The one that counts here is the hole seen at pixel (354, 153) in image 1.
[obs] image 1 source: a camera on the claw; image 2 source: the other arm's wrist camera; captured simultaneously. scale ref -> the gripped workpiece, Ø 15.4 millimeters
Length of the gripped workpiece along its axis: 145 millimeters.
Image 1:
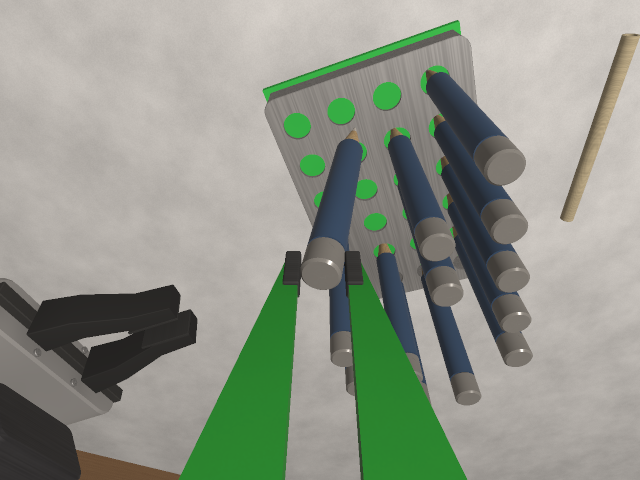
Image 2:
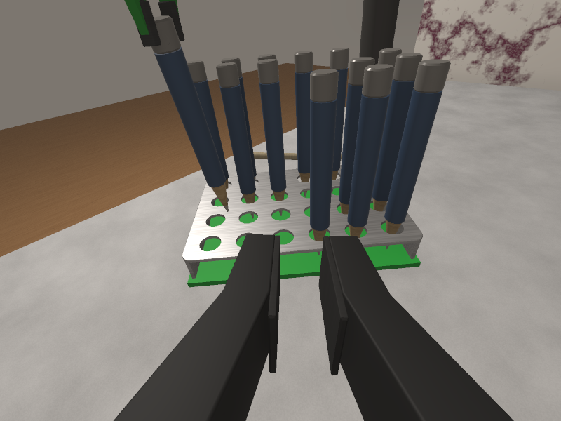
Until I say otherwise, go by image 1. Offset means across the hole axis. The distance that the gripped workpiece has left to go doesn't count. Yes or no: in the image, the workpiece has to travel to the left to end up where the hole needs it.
Yes

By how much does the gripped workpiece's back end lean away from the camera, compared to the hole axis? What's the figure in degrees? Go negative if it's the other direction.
-2

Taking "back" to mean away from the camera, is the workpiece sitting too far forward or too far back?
too far forward

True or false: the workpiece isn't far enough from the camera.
True

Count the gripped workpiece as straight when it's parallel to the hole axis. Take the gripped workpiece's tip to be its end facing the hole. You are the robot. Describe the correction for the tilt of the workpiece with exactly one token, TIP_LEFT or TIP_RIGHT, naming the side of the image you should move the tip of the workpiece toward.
TIP_LEFT

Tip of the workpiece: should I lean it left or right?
Left.
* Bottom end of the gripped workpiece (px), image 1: [354, 128]
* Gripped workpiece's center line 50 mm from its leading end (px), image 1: [346, 162]
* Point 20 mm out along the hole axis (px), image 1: [355, 166]
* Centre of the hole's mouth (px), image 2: [248, 217]
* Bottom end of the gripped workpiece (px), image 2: [227, 211]
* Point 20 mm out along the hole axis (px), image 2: [244, 199]
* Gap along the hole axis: 4.9 mm
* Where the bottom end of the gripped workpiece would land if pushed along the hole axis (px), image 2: [228, 215]
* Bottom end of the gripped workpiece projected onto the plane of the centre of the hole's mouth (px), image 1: [354, 126]

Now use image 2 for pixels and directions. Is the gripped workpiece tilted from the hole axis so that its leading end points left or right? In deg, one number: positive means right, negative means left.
4
